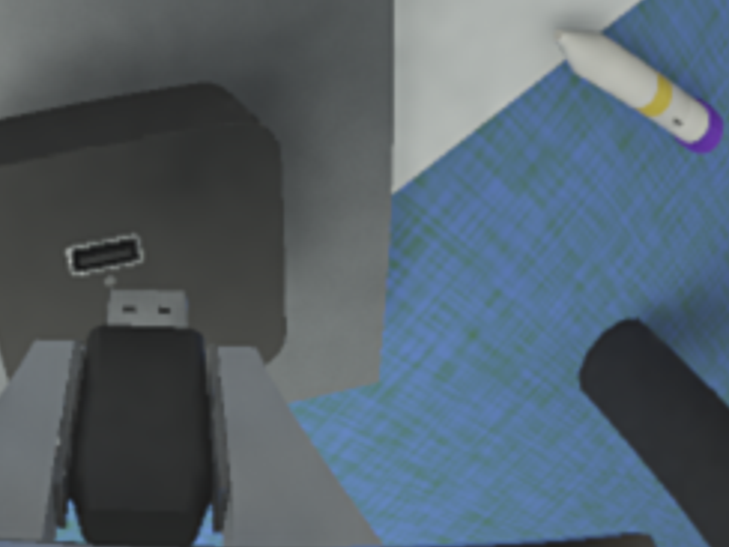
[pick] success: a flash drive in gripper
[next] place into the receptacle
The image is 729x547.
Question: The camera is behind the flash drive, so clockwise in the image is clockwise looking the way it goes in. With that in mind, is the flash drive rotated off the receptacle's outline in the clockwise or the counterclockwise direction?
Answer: It's rotated off in the clockwise direction.
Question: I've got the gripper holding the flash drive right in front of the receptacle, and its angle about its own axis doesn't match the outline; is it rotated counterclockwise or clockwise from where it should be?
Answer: It's rotated 9° clockwise from where it should be.
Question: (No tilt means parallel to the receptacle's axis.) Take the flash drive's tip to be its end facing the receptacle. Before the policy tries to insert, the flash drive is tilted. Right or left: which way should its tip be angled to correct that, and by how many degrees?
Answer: Left, 11 degrees
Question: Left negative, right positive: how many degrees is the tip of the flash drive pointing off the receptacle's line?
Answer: 11°
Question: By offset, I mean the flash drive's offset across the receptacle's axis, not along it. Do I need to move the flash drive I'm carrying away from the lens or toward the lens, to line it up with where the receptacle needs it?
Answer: I need to move it away from the lens.
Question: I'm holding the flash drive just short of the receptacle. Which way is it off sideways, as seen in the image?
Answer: Right.
